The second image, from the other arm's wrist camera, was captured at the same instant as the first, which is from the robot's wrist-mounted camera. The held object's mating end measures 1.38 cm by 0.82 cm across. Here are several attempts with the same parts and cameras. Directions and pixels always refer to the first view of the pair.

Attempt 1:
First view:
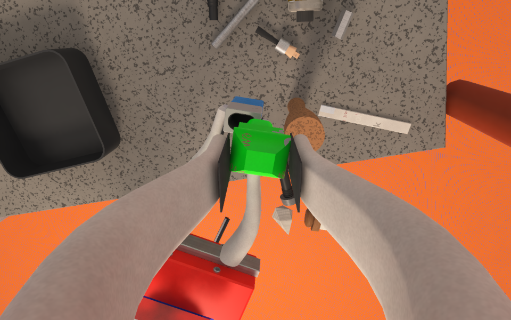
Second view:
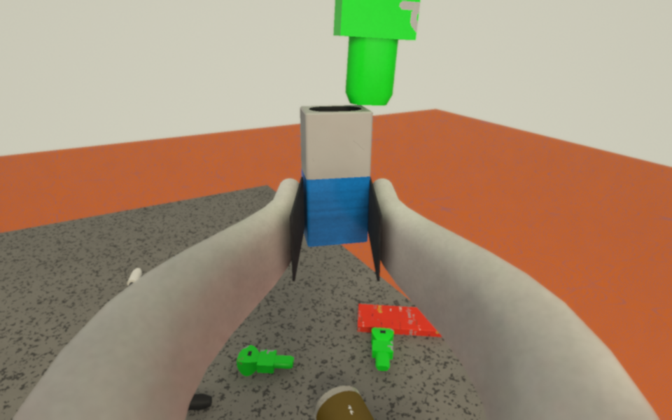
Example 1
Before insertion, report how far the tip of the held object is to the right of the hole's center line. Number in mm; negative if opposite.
+10

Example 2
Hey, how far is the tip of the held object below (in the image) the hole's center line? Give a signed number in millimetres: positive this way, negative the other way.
+1

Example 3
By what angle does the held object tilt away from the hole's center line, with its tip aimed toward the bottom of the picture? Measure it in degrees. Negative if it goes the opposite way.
-1

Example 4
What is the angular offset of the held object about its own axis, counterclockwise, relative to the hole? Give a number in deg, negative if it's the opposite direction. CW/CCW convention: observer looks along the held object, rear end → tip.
0

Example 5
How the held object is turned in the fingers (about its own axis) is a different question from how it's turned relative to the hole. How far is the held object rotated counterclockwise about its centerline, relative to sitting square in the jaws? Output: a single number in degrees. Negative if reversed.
-9

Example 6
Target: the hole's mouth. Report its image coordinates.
(241, 122)

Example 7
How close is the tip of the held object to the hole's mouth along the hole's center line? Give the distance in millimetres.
1 mm

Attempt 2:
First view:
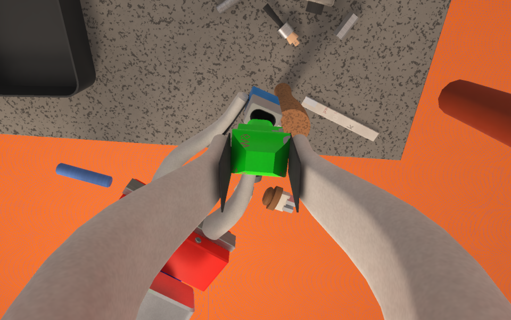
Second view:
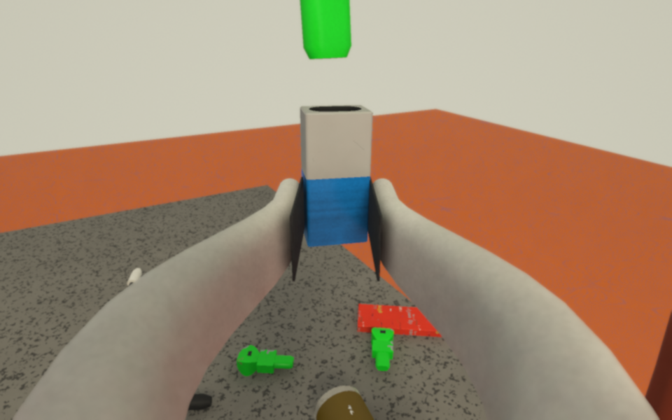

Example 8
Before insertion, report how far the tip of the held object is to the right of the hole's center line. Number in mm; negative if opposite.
-2

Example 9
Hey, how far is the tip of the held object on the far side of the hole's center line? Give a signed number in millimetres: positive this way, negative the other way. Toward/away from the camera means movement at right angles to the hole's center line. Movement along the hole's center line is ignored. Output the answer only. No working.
-1

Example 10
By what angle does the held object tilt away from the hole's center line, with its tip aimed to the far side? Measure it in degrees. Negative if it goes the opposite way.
+5

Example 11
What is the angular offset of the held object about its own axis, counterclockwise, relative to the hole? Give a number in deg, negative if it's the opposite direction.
+19

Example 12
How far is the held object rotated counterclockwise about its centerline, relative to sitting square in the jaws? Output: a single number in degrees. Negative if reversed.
-5

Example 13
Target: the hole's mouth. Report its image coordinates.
(262, 119)

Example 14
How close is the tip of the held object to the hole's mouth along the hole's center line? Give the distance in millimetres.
14 mm
